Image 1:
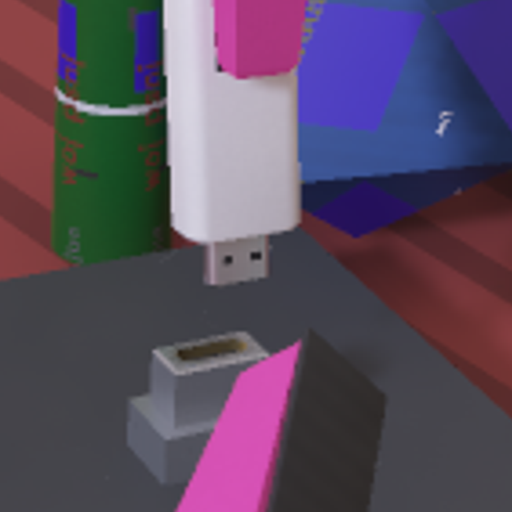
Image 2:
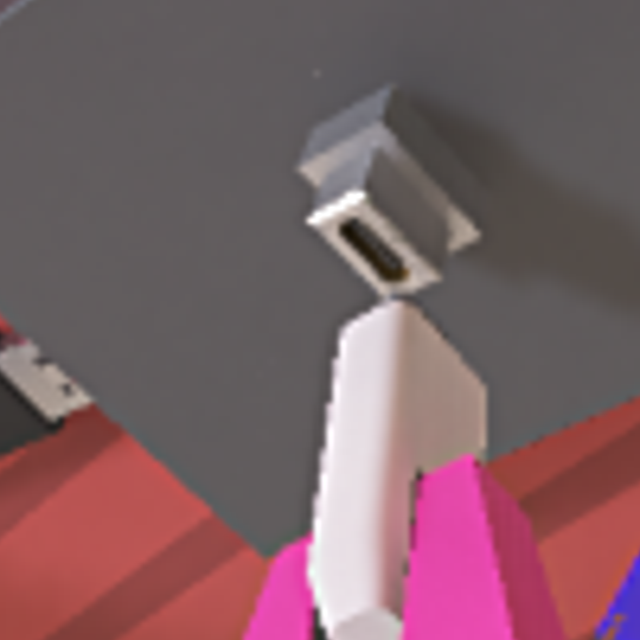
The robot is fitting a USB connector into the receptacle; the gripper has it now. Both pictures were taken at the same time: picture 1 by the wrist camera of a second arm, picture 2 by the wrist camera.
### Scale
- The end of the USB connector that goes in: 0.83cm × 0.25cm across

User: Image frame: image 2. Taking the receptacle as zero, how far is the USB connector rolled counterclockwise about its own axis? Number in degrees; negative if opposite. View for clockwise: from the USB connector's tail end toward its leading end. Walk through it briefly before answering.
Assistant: Across its leading end, its midline runs from x=408, y=325 to x=429, y=313
Matched to the receptacle, that would run from x=408, y=326 to x=429, y=313
So it's rolled about 2° clockwise
Final answer: -2

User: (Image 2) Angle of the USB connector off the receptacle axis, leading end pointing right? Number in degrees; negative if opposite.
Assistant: -6

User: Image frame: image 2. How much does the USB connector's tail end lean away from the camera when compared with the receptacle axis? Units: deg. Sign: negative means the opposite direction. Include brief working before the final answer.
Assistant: Leading end at x=418, y=319
30 mm back along its center line: x=399, y=533
If it were straight, that would be at x=357, y=553
The difference has a component of 27.4 px toward the camera
At about 7.87 px/mm, that's 27.4 / 7.87 = 3.5 mm
Its tail end leans asin(3.5 / 30) = 7° that way, so its leading end points away from the camera
Final answer: -7

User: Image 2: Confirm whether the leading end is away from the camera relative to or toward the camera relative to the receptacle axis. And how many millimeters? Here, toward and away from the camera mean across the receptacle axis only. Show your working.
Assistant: Image 2: leading end at x=418, y=319, receptacle at x=374, y=251
Image 1: leading end at x=238, y=280, receptacle at x=211, y=350
Let g be the gap along the axis, d the offset away from image 2's camera, and s the offset to the right in image 2
s ≈ 5.9 mm
In image 2 it looks 5.0 mm out along the axis: 0.65 g + 0.76 d - 0.02 s = 5.0
In image 1 it looks 8.9 mm out along the axis: 0.87 g - 0.21 d + 0.45 s = 8.9
Solving: g = 7.3 mm, d = 0.5 mm
Final answer: Away, 0.5 mm
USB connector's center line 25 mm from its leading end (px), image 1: x=232, y=87
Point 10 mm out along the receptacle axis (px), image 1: x=214, y=279
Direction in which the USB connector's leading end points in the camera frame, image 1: [-0.06, 0.94, 0.34]
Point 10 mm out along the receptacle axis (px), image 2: x=354, y=318
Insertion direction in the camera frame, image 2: [0.10, -0.74, 0.67]
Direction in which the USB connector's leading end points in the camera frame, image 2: [-0.02, -0.68, 0.73]
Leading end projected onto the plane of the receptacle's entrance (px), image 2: x=432, y=271
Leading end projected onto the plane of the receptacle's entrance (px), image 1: x=236, y=330

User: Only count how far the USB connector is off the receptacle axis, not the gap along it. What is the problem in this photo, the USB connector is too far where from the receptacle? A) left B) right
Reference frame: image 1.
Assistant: B
